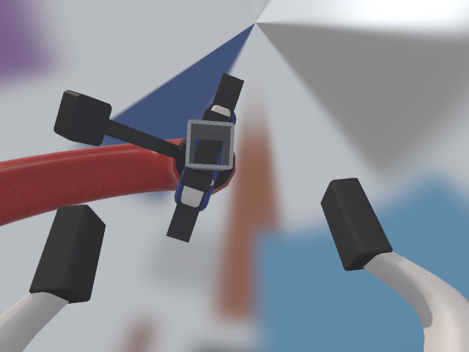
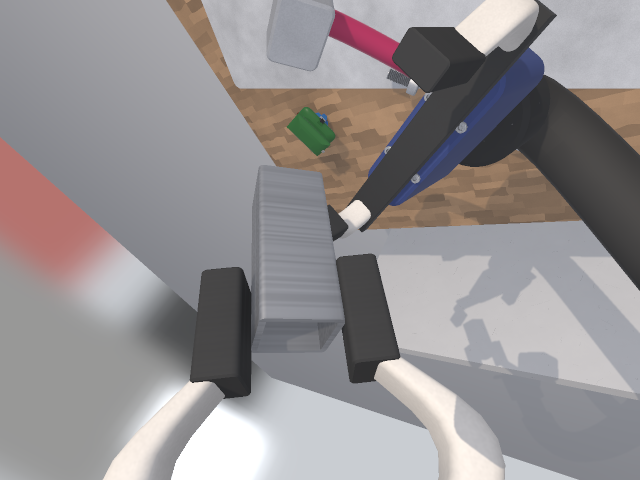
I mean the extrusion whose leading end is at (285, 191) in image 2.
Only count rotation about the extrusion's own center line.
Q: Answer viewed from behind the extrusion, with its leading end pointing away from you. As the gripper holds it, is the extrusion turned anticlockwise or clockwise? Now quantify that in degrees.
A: 16° clockwise
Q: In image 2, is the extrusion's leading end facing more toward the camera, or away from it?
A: Away
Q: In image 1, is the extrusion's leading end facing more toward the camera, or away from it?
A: Toward
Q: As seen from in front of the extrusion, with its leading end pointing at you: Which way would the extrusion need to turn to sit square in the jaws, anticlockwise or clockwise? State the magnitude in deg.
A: 16° clockwise
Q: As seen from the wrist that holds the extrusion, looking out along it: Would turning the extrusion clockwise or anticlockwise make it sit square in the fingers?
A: Anticlockwise
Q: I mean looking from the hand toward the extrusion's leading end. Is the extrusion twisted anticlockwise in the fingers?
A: No
